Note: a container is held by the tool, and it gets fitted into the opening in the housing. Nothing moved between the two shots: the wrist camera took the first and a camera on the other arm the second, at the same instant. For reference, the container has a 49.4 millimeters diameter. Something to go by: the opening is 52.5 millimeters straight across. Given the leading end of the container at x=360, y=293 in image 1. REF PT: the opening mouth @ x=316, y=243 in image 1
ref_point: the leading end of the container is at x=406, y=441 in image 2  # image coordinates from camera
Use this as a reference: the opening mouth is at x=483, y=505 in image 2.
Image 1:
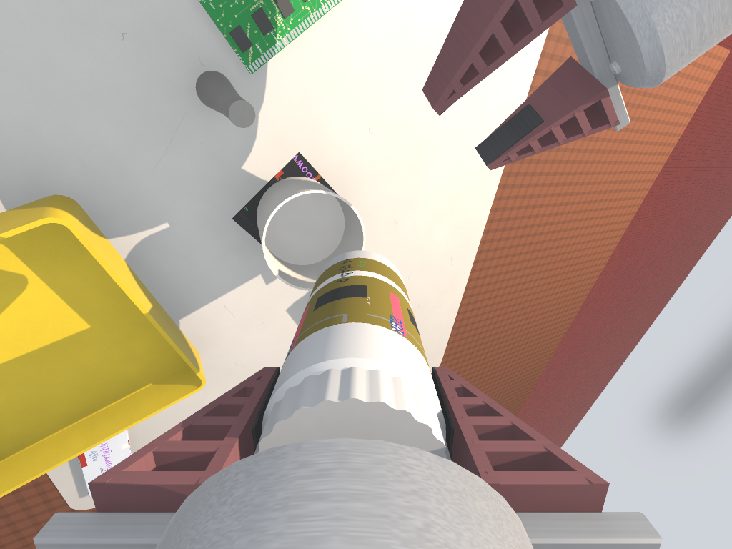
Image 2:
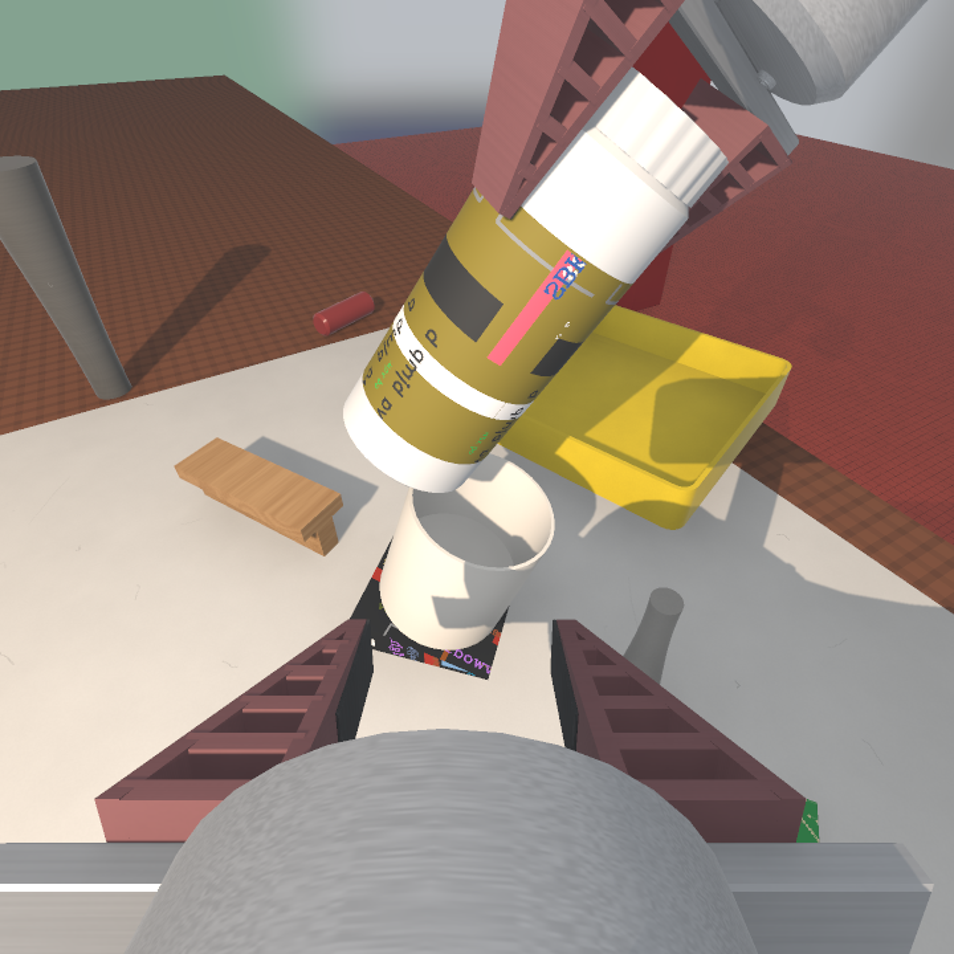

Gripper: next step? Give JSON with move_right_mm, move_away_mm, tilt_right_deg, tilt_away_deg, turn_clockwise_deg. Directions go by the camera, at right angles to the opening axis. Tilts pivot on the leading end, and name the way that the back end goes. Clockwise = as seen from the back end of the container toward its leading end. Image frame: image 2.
{"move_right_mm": 33.8, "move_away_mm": -4.6, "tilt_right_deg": -15, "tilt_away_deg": -11, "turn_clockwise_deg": 0}
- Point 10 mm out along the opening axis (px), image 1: x=320, y=248
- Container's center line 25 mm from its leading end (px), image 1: x=359, y=312
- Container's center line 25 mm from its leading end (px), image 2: x=443, y=389
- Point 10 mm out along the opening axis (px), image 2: x=492, y=487
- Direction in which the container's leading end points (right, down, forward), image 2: [-0.56, 0.65, 0.52]
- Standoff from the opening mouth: 11 mm
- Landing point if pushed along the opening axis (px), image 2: x=400, y=463
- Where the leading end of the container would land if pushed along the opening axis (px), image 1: x=354, y=285
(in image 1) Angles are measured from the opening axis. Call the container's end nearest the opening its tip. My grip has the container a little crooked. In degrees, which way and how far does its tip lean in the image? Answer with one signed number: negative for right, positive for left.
-18°
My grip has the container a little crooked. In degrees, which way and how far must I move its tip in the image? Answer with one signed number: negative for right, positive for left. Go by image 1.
18°
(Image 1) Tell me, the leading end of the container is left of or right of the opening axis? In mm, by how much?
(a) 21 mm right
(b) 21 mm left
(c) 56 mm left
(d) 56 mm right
a
